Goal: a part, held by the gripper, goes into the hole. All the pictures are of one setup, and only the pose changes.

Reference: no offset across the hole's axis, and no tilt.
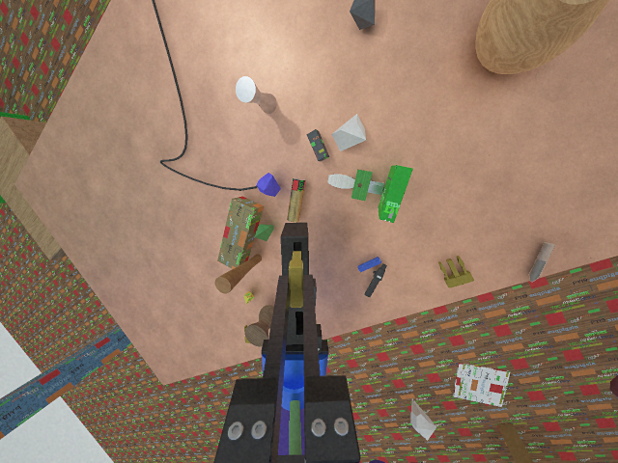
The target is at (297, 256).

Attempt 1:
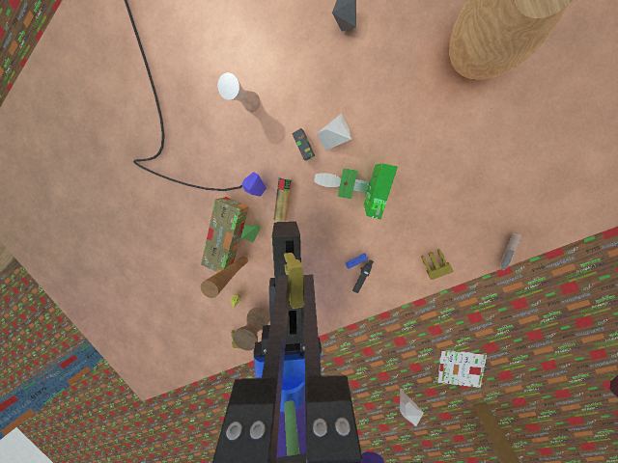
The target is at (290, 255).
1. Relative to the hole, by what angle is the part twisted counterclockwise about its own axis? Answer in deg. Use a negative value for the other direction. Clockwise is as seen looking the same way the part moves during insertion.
-0.4

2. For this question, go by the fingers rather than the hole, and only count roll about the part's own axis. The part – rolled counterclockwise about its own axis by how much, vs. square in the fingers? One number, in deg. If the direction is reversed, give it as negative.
0.3

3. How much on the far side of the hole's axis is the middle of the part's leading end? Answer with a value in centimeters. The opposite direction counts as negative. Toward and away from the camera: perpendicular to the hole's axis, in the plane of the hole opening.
0.29

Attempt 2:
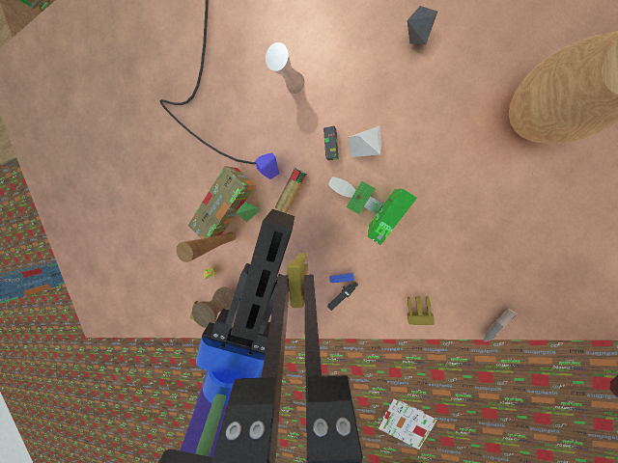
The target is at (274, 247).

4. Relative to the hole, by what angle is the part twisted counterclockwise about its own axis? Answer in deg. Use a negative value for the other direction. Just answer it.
23.1

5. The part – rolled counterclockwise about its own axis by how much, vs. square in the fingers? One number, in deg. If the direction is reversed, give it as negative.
3.9

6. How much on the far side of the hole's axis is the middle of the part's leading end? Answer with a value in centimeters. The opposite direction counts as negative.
1.12

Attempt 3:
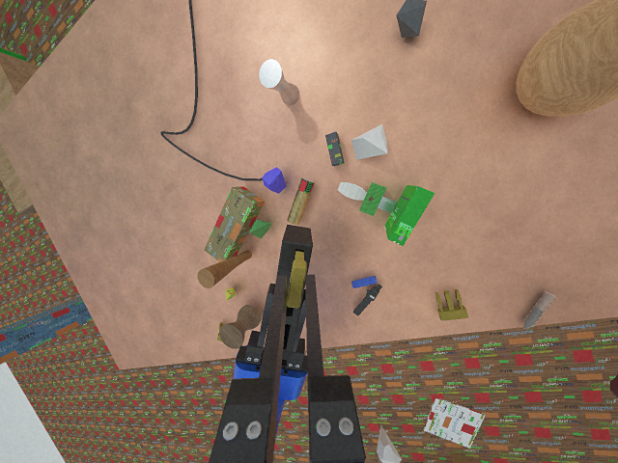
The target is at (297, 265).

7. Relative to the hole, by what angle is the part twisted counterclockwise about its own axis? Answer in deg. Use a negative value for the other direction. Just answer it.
0.0

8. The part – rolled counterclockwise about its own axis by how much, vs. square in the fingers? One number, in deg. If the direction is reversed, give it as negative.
-10.6

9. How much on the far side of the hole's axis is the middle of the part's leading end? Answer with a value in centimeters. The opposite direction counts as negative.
0.00

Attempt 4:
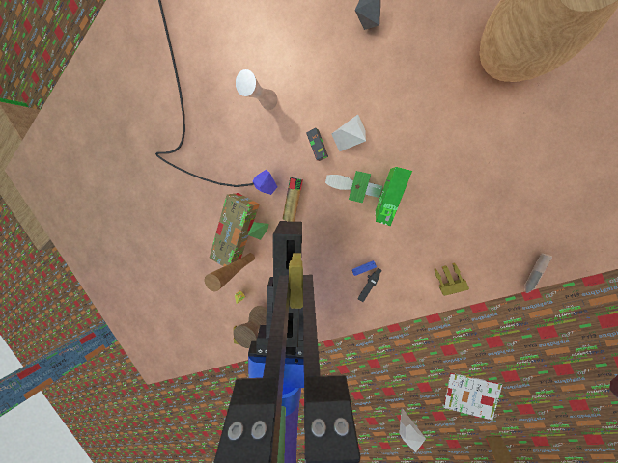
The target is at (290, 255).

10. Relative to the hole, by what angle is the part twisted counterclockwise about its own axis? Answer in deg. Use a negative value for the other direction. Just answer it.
2.8

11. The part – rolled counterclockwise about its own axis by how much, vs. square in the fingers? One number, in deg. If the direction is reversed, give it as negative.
0.0

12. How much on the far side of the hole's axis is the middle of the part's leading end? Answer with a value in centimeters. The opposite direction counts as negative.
0.53

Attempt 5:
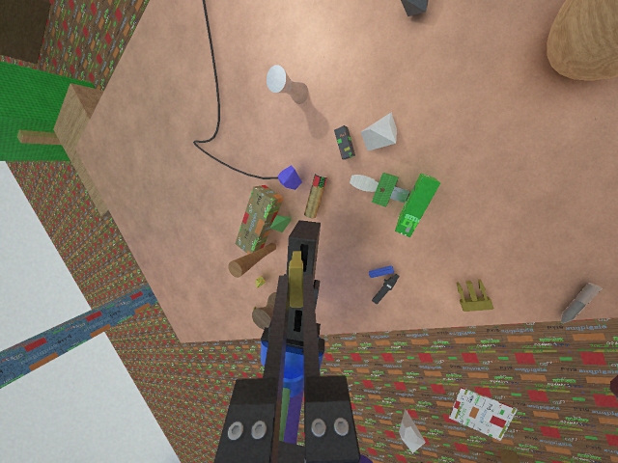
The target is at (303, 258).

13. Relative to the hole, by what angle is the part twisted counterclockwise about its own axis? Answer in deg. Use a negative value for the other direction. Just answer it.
5.7

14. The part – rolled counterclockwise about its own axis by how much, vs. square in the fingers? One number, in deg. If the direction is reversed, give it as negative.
0.0

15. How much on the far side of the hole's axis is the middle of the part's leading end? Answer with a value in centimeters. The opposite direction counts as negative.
-0.27

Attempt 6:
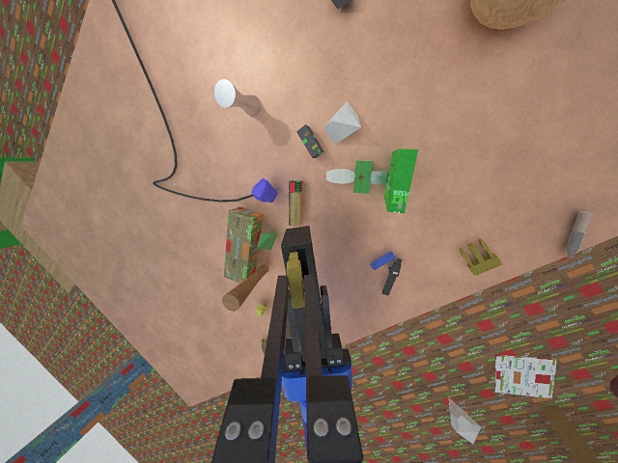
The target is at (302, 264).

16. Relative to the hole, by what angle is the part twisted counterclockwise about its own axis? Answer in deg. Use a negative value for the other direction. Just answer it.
-1.9

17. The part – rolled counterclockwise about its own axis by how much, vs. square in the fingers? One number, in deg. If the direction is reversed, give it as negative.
6.2

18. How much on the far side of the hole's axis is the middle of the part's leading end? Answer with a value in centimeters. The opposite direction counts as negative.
0.15

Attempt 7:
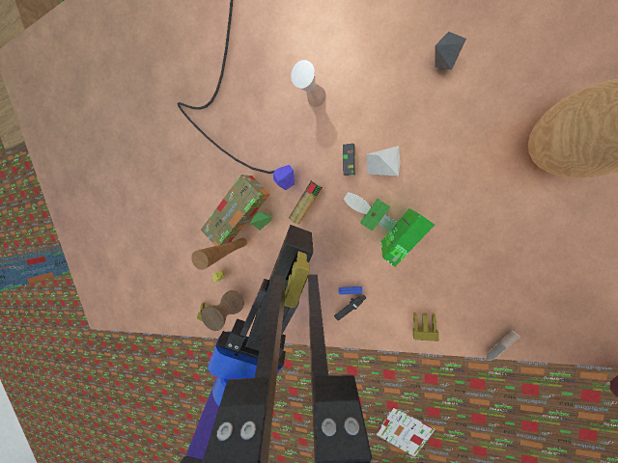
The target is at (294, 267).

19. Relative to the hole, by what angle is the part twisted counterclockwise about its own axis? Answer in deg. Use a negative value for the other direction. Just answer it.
0.9

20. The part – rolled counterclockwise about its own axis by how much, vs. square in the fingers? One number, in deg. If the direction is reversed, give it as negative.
-21.0

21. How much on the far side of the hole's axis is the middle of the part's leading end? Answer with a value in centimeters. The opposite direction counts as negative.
-0.62
